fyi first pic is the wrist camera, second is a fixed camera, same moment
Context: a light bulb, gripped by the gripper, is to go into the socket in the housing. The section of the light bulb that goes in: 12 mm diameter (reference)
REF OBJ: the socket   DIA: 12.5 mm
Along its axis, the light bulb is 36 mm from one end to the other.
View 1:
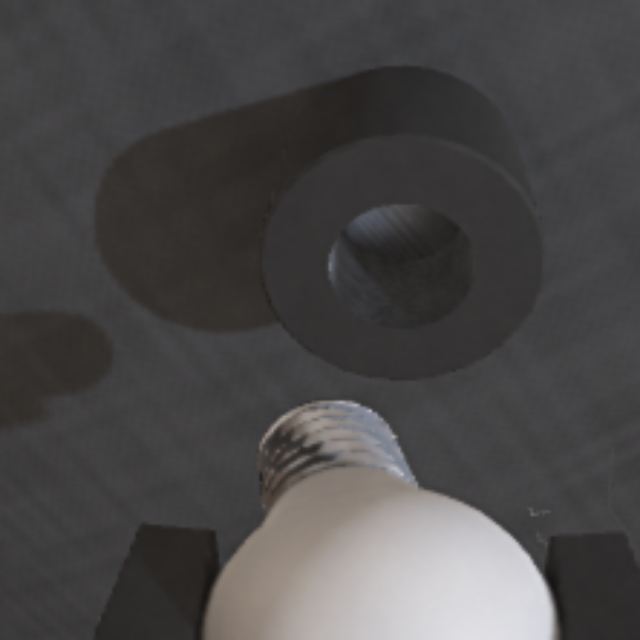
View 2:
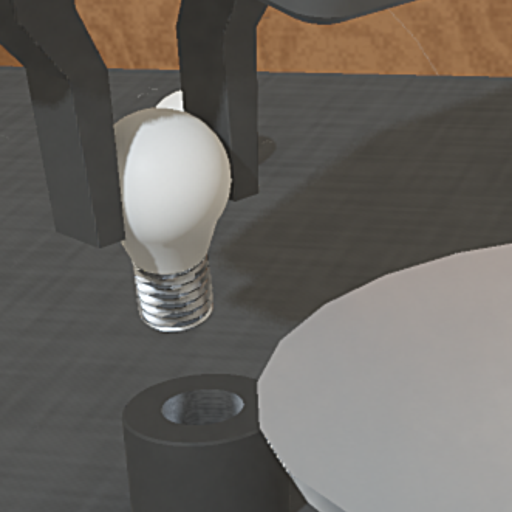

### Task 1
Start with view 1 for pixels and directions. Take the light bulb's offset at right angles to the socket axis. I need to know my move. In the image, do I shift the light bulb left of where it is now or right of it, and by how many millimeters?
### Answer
Right of it, 6 mm
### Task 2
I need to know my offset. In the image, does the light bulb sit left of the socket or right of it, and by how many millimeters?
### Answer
Left of it, 6 mm
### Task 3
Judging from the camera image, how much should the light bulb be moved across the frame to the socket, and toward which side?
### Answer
6 mm toward the right
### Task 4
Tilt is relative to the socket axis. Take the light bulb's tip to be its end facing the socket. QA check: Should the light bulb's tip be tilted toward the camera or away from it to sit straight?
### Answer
The tip should be tilted 13° toward the camera.
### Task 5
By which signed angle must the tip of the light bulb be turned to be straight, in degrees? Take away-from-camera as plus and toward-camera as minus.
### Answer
-13°
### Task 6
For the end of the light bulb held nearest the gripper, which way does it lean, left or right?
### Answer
right
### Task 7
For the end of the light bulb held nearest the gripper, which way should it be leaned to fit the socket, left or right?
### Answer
left
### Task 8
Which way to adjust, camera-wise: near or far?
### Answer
Near.
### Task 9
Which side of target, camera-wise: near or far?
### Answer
Far.
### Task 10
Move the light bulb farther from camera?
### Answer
No
